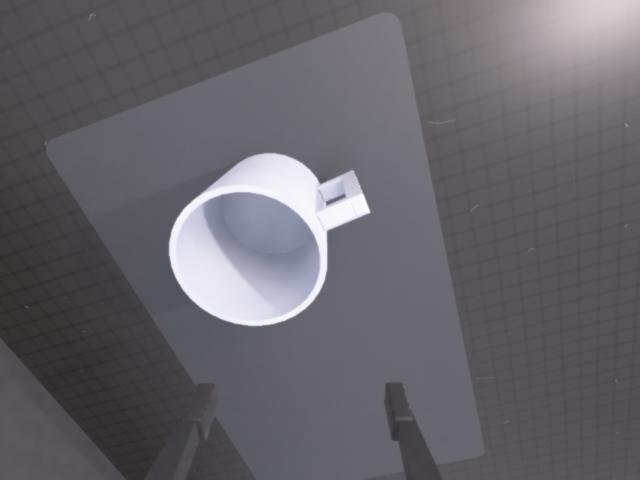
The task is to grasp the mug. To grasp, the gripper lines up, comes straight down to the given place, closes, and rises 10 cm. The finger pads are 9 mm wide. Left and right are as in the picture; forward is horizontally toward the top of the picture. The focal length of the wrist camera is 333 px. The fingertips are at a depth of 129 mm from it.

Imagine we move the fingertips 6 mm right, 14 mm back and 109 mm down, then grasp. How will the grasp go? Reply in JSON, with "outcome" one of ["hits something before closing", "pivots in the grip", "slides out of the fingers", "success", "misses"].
{"outcome": "hits something before closing"}

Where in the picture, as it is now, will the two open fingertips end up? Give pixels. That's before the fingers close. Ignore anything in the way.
[272, 279] and [364, 279]
